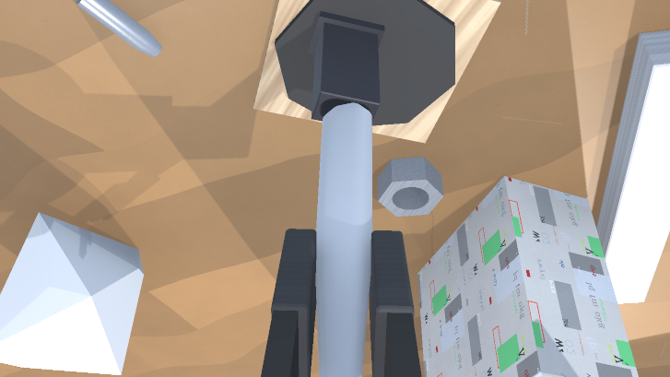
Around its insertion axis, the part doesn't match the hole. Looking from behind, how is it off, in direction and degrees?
Counter-clockwise by 33°

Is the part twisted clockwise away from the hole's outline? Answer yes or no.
No

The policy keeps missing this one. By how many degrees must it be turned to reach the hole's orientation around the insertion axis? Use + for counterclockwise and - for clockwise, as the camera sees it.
-33°

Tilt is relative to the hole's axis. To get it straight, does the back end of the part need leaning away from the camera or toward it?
Toward the camera

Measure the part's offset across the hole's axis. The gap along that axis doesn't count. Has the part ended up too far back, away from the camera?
No

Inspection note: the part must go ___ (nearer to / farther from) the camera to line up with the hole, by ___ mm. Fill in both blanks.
Farther from, 2 mm

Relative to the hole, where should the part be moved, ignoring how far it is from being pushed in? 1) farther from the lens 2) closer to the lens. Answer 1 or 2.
1

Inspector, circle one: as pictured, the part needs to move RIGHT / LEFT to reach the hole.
Left

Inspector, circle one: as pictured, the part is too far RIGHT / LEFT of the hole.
Right

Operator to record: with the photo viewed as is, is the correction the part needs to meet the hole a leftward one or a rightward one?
Leftward

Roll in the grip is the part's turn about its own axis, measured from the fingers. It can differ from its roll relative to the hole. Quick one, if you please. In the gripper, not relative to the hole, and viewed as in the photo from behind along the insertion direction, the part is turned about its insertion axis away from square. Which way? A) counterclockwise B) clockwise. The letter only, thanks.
A

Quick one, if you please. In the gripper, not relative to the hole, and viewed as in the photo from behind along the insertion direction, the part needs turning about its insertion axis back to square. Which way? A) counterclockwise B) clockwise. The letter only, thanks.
B

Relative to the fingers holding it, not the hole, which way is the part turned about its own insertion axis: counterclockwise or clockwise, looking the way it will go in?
Counterclockwise
